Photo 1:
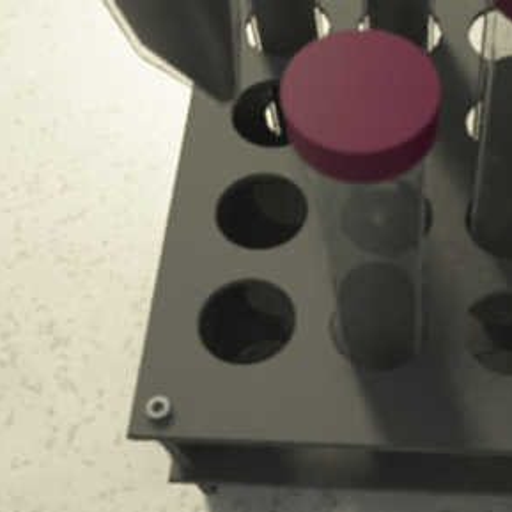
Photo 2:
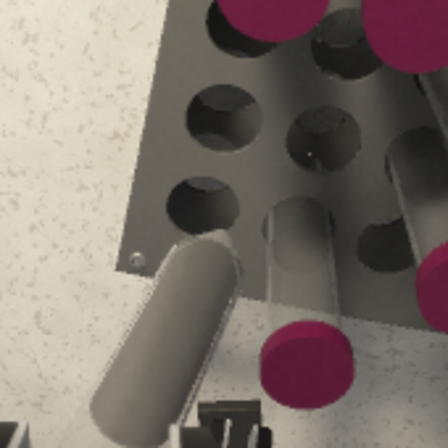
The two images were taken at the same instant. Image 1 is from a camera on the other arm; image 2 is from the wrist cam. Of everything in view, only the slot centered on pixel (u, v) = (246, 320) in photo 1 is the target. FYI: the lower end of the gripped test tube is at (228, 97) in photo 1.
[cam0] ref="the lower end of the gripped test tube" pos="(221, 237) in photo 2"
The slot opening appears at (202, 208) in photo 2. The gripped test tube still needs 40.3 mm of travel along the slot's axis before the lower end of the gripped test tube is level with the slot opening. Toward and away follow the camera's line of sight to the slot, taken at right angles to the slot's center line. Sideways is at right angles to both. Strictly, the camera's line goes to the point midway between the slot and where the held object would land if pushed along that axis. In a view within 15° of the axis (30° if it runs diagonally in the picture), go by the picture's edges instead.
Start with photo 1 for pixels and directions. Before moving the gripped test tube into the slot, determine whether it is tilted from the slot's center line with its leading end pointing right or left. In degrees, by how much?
11° right
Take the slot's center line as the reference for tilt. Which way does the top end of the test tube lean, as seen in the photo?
Left
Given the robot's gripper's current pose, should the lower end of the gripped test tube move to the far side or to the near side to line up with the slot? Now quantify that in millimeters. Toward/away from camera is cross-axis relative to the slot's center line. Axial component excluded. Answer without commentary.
14 mm to the near side
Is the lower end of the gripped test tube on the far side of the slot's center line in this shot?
Yes
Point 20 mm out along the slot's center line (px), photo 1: (223, 262)
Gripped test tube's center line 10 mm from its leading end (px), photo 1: (199, 45)
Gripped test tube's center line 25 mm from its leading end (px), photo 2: (189, 301)
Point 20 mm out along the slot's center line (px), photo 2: (197, 249)
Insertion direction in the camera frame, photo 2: [0.10, -0.35, 0.93]
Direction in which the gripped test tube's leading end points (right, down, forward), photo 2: [0.29, -0.33, 0.90]
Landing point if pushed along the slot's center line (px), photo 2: (228, 155)
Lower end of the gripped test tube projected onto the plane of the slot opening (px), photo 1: (271, 249)
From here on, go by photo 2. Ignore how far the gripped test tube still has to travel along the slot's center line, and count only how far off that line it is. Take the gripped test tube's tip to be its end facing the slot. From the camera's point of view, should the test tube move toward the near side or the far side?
Toward the far side.
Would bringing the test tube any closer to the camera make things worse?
Yes
